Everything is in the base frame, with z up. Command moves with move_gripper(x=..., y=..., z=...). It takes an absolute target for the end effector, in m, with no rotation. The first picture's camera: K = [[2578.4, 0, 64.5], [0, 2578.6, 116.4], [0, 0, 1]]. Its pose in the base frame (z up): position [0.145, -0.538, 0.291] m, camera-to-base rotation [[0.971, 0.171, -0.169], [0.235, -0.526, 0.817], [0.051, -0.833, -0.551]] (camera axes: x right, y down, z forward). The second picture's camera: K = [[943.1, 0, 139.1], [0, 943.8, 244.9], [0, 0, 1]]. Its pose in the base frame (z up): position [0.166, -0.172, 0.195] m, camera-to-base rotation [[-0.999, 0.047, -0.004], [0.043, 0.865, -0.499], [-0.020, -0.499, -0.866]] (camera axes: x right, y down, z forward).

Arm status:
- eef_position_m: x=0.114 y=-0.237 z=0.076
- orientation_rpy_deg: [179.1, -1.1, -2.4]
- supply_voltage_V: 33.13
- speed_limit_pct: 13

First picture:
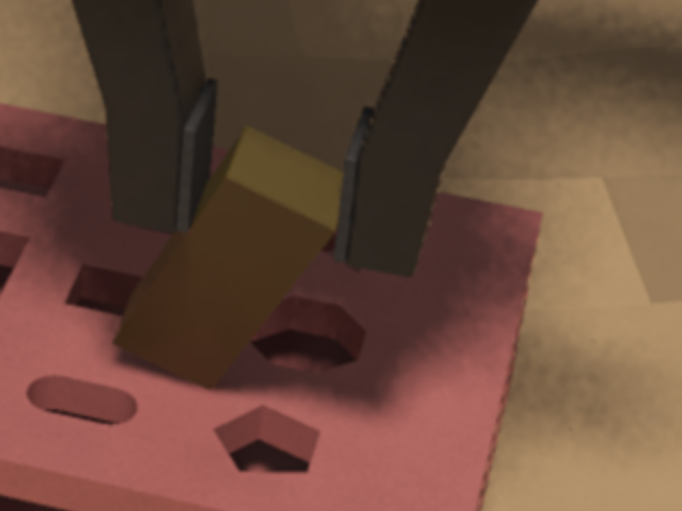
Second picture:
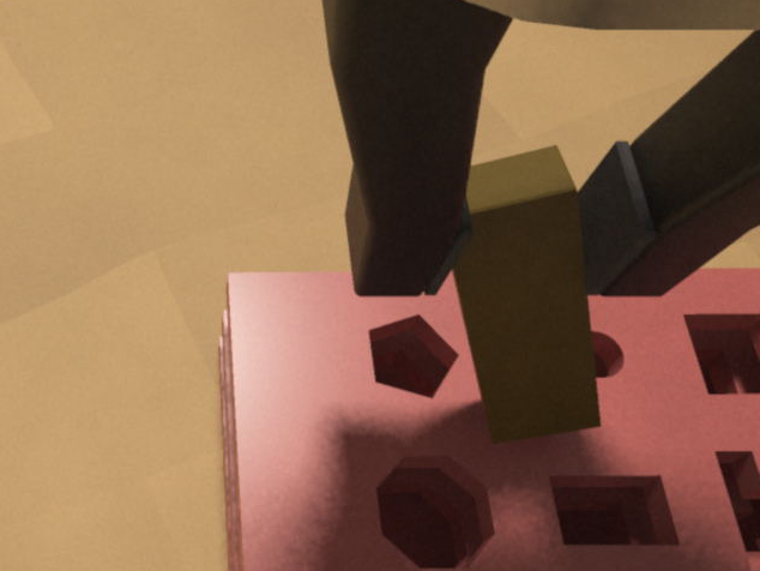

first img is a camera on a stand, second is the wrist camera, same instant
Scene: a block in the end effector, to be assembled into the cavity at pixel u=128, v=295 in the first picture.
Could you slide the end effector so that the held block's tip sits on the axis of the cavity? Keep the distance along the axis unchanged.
move_gripper(x=0.104, y=-0.221, z=0.076)
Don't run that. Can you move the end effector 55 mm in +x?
move_gripper(x=0.169, y=-0.237, z=0.076)
